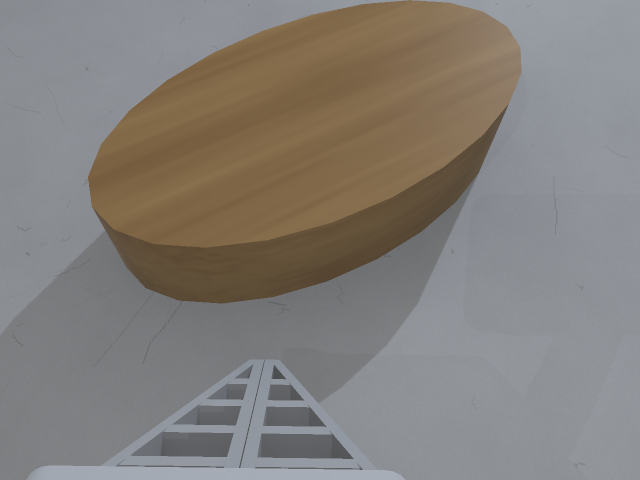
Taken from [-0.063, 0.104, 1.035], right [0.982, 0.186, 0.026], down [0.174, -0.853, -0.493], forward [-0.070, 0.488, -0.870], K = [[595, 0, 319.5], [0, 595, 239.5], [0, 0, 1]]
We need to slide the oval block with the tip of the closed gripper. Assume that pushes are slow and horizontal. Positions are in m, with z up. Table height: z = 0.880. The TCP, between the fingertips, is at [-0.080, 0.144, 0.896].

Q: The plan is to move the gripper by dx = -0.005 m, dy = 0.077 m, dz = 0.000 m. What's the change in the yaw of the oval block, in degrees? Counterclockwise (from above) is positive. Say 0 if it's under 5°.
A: -15

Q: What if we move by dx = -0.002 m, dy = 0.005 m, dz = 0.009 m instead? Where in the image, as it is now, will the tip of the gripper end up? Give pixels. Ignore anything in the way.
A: [259, 336]

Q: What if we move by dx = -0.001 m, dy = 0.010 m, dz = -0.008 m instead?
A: [273, 343]

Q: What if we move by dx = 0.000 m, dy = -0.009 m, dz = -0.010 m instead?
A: [258, 419]
